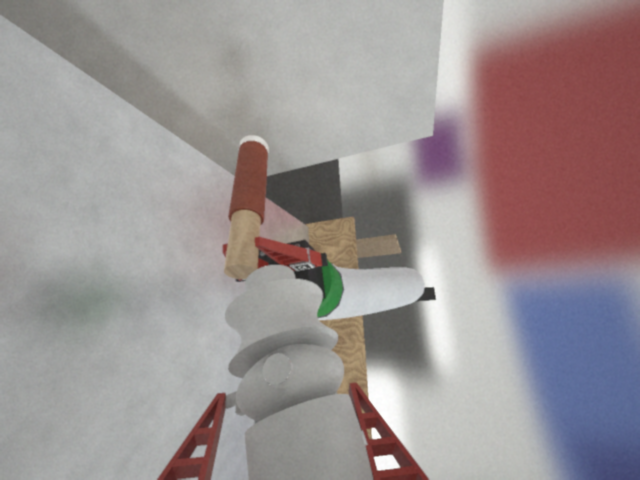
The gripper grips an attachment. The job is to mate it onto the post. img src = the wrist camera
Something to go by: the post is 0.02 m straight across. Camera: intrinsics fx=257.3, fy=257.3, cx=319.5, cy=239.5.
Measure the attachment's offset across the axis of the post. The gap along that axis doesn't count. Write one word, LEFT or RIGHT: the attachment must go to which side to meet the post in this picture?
LEFT

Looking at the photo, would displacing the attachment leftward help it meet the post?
Yes

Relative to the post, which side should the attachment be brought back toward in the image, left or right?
Left

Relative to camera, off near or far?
Near

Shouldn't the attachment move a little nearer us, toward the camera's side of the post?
No

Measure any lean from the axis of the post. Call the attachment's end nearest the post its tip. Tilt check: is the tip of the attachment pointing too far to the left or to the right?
left

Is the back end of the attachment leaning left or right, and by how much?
Right, 11°

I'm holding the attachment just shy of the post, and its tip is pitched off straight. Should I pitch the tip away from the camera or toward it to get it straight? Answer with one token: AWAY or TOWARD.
TOWARD
